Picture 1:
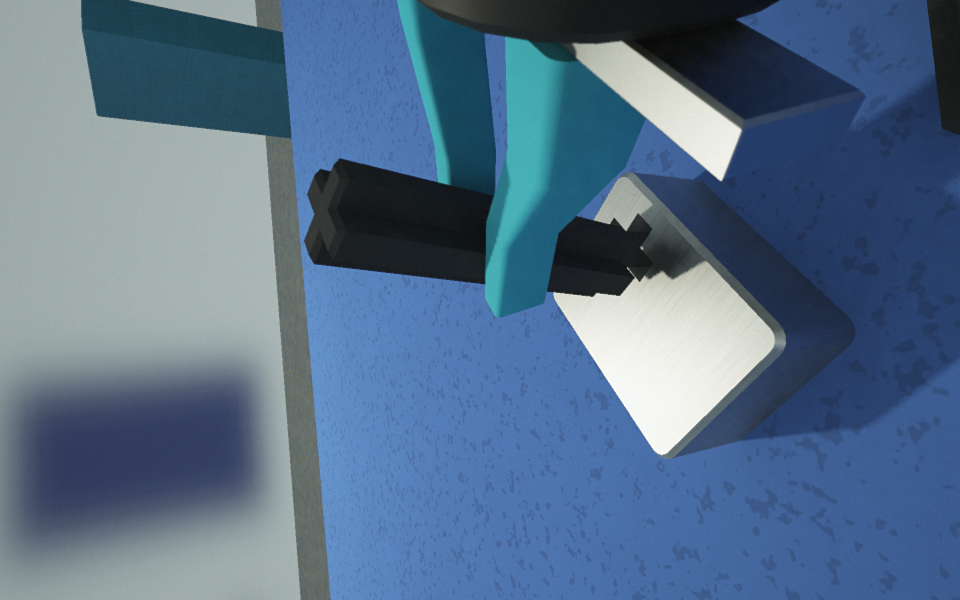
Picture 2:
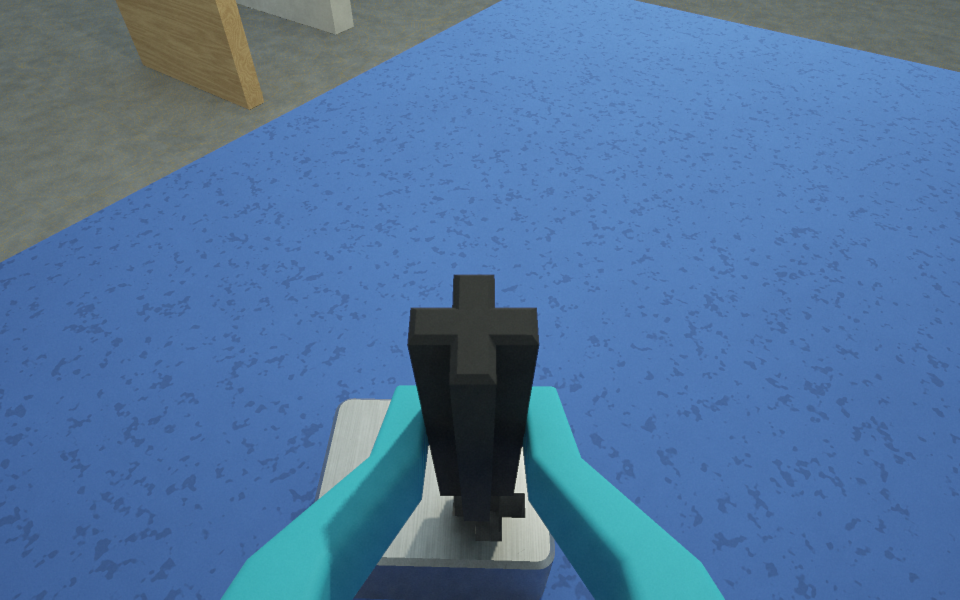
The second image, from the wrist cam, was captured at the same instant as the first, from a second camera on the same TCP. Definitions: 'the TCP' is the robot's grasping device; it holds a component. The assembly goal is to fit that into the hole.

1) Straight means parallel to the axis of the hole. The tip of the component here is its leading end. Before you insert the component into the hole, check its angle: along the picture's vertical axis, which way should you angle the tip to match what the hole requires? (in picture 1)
Up
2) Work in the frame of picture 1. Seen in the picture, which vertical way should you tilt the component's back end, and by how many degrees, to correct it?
Down, 7°
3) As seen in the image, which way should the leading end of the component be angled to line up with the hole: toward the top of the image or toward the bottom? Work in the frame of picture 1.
top
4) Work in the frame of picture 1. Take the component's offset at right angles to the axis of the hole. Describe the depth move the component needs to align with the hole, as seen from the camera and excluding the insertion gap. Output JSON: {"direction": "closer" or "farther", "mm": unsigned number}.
{"direction": "farther", "mm": 1.3}
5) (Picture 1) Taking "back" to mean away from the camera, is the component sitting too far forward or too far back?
too far forward
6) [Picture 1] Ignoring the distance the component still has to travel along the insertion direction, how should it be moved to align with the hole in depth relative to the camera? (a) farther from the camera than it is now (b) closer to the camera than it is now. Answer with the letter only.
a
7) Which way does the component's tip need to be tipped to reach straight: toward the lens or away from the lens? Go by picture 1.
Toward the lens, by 6°.
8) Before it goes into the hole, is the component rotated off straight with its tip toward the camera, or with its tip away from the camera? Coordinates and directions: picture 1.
It's rotated with its tip away from the camera.
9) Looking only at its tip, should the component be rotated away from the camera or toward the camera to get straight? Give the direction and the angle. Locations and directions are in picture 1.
Toward the camera, 6°
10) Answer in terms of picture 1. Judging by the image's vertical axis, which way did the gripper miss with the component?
Down
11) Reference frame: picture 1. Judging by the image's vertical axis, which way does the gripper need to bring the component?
Up
